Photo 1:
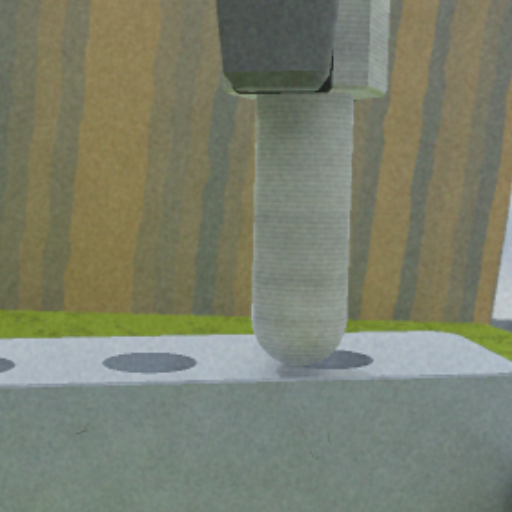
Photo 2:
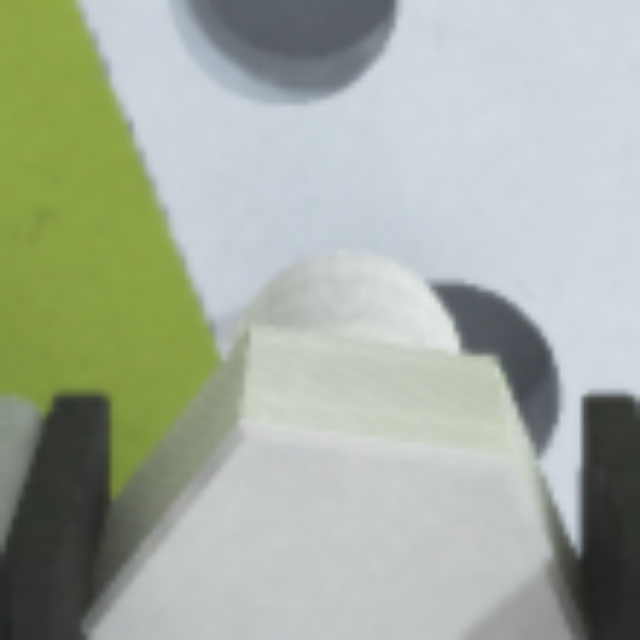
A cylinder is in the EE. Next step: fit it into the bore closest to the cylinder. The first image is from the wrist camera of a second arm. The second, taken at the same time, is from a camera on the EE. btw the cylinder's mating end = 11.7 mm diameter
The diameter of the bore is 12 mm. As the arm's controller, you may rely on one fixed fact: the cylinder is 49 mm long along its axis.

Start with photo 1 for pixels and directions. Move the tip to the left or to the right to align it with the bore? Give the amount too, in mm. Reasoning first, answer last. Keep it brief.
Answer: Tip at [297, 364], bore at [326, 358]
Gap along the axis ≈ 0.2 mm
Pushed straight in, it lands at [297, 365]
Its miss has a component of 28.4 px to the left
Scale that way ≈ 7.95 px/mm
Offset = 28.4 / 7.95 = 3.6 mm
Final answer: 3.6 mm right
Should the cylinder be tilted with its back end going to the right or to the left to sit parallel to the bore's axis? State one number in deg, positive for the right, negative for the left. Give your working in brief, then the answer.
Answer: Tip at [297, 364]
30 mm back along its center line: [304, 123]
If it were straight, that would be at [302, 122]
The difference has a component of 1.3 px to the right
At about 8.32 px/mm, that's 1.3 / 8.32 = 0.2 mm
Its back end leans asin(0.2 / 30) = 0° that way
Final answer: 0
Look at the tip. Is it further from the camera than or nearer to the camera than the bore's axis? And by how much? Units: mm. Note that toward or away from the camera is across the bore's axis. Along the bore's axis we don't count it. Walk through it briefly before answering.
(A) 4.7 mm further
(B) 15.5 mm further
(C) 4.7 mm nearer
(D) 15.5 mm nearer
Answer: Photo 1: tip at [297, 364], bore at [326, 358]
Photo 2: tip at [345, 339], bore at [445, 394]
Let g be the gap along the axis, d the offset away from photo 1's camera, and s the offset to the right in photo 1
s ≈ -3.6 mm
In photo 1 it looks -0.9 mm out along the axis: 0.98 g + 0.21 d = -0.9
In photo 2 it looks -5.4 mm across the axis (right is positive): 0.98 d + 0.21 s = -5.4
Solving: g = 0.1 mm, d = -4.7 mm
Final answer: C
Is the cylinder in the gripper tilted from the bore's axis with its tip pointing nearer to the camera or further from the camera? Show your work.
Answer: If it were straight, the cylinder would be seen about 77° from end-on
It's seen about 80° from end-on
Its back end leans 80 - 77 = 3° further from the camera, so its tip points nearer to the camera
Final answer: Nearer
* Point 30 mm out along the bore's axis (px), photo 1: [332, 124]
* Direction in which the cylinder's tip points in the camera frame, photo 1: [-0.02, 1.00, 0.10]
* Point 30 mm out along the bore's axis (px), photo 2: [430, 584]
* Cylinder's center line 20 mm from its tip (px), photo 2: [345, 450]
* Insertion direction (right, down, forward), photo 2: [0.07, -0.10, 0.99]
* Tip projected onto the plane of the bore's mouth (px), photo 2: [345, 338]
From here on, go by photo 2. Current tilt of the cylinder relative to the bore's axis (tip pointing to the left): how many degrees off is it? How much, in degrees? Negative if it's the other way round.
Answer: 3
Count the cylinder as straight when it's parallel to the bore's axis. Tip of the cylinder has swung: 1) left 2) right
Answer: 1
